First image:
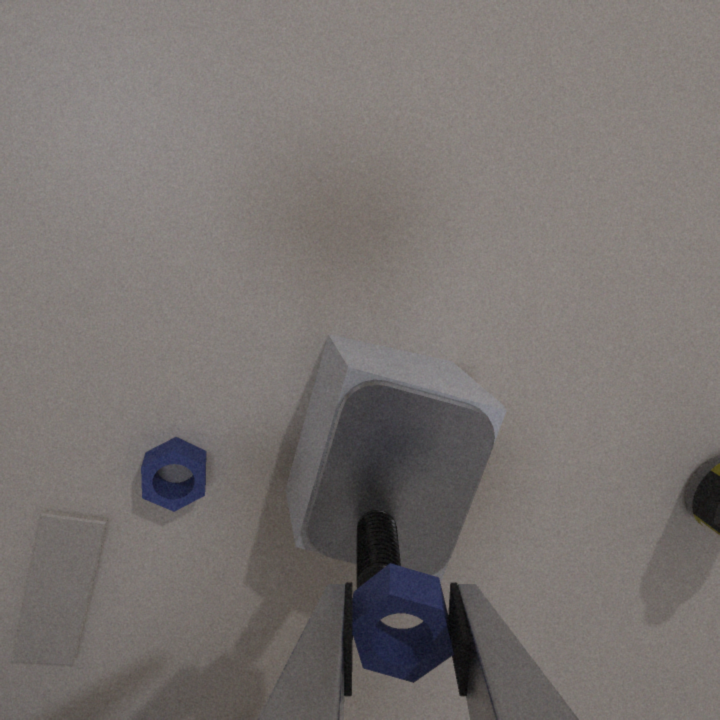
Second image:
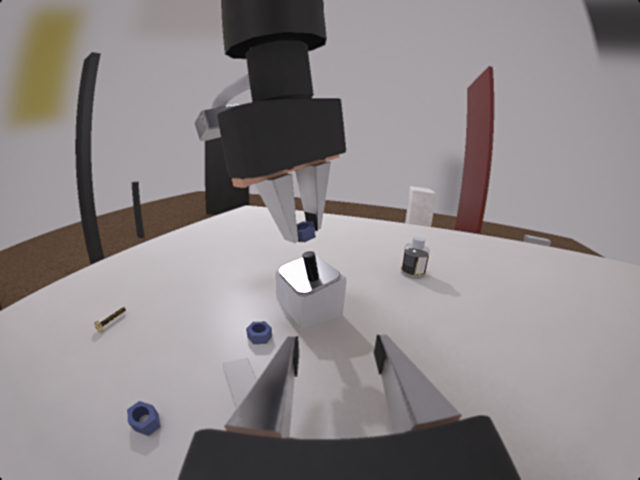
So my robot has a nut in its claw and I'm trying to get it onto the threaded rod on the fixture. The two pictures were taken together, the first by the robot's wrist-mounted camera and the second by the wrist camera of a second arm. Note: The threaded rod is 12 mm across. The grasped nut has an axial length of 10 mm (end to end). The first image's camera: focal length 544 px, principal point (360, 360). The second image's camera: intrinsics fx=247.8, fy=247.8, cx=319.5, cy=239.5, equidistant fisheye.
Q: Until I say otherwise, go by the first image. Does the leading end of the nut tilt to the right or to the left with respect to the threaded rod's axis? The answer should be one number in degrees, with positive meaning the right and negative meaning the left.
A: 4
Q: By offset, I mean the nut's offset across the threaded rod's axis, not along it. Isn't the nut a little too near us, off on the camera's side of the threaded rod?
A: Yes
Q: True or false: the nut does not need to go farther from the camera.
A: False
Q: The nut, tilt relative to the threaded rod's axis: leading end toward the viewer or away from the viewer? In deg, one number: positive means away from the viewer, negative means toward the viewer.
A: 0
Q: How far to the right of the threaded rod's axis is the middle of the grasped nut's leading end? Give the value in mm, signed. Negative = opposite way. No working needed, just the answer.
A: 4.7
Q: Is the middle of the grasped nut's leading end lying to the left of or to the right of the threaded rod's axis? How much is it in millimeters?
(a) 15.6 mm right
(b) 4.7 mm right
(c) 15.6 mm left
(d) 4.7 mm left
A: b
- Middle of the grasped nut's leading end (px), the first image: (401, 604)
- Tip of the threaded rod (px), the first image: (379, 585)
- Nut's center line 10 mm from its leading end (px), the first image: (401, 639)
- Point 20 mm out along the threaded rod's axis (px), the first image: (383, 648)
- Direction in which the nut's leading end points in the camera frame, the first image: [0.06, -0.27, 0.96]
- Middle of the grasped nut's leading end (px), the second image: (304, 236)
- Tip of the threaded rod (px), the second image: (308, 253)
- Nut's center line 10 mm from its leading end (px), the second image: (302, 226)
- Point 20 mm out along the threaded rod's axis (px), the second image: (304, 232)
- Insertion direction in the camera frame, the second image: [0.15, 0.89, 0.42]
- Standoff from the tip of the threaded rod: 13.3 mm
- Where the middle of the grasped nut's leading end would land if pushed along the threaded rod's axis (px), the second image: (307, 250)
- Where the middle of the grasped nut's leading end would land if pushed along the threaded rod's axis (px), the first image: (397, 566)
